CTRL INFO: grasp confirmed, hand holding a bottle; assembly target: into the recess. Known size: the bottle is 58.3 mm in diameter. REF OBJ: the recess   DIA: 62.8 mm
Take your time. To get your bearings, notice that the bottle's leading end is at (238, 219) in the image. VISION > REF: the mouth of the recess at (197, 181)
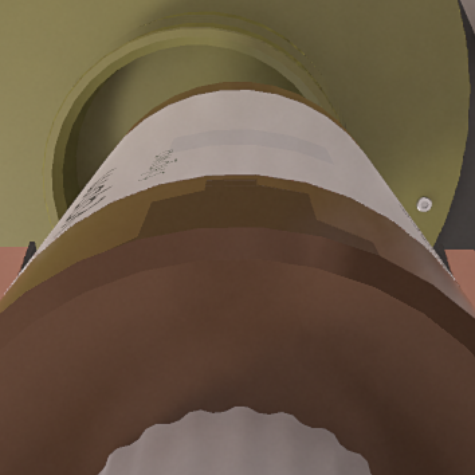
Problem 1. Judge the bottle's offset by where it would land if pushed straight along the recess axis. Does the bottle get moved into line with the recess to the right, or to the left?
left
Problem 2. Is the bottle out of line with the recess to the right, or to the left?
right
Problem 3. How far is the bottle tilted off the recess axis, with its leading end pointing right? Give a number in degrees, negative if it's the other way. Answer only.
0
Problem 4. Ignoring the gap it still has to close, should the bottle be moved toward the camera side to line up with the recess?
Yes
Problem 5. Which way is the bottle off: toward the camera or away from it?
Away from the camera, 1.9 mm.
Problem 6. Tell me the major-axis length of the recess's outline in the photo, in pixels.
273 px
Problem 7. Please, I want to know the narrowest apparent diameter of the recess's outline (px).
263 px
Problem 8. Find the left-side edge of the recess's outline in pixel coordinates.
(61, 165)
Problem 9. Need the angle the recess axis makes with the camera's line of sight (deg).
15°
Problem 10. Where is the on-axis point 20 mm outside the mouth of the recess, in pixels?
(191, 206)
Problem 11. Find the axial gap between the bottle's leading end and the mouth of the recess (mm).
18.9 mm
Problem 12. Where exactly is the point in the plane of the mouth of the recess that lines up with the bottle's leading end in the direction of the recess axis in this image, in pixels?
(238, 194)
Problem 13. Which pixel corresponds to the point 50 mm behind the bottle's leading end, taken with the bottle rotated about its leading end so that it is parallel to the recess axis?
(235, 325)
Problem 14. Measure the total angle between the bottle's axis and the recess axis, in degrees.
0°
